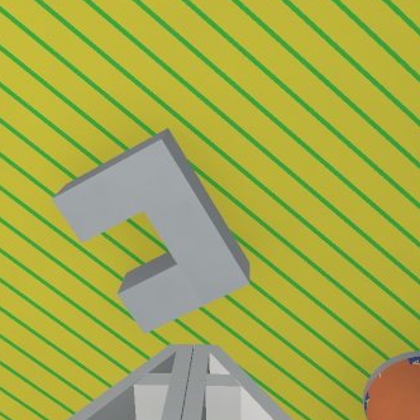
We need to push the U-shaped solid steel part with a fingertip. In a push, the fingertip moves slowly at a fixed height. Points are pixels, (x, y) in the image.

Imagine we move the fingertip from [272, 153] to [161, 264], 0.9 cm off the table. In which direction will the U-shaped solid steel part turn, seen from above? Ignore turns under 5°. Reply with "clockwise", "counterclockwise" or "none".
clockwise
